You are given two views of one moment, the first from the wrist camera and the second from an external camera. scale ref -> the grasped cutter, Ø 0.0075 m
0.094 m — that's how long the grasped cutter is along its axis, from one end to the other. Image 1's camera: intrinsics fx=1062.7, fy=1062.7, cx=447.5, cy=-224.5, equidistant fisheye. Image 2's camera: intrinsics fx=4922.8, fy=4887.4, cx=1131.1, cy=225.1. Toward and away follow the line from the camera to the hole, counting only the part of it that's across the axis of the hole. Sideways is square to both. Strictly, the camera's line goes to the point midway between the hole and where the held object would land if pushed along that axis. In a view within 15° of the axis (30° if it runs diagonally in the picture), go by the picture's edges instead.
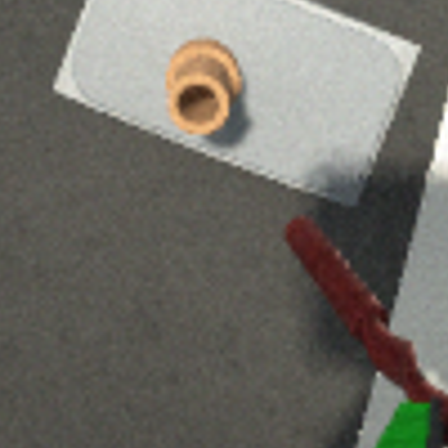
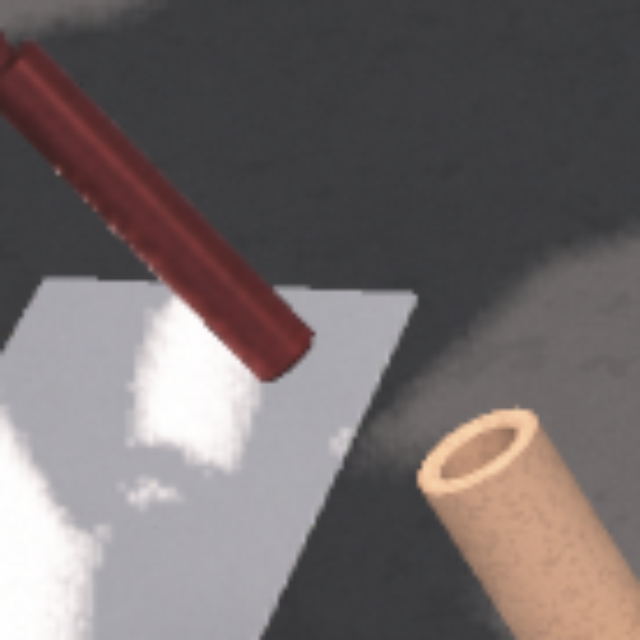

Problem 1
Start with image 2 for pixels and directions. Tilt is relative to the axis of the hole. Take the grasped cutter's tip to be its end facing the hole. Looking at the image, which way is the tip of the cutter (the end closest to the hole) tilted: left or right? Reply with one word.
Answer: right

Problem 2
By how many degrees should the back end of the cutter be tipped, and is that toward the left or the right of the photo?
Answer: 11°, toward the right.

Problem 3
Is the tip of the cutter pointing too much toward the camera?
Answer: Yes

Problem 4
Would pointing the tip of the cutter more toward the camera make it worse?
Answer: Yes

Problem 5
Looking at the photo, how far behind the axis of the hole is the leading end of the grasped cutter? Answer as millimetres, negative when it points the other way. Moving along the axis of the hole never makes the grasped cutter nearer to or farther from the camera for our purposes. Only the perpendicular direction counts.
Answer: +31.3

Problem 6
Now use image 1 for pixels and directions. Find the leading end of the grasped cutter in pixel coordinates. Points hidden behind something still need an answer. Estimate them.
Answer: x=300, y=231

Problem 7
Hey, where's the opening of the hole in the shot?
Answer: x=198, y=105

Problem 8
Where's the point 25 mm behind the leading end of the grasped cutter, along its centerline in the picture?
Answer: x=339, y=283

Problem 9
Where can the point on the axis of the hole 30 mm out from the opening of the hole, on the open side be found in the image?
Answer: x=191, y=141

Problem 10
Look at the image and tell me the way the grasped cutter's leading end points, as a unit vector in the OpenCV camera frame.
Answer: [-0.41, -0.02, 0.91]

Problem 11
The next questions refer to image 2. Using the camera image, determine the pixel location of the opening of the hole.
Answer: x=475, y=448

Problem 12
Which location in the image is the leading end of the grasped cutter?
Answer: x=291, y=361

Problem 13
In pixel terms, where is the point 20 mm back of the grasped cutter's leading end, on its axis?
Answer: x=155, y=220

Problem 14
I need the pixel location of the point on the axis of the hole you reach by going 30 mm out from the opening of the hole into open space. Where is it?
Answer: x=320, y=201

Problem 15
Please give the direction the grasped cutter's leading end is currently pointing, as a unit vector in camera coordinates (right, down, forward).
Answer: [0.63, 0.72, 0.29]

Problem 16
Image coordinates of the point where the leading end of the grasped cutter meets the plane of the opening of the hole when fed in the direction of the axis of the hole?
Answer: x=316, y=401

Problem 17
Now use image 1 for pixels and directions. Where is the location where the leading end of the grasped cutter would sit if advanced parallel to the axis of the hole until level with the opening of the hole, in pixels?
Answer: x=298, y=223
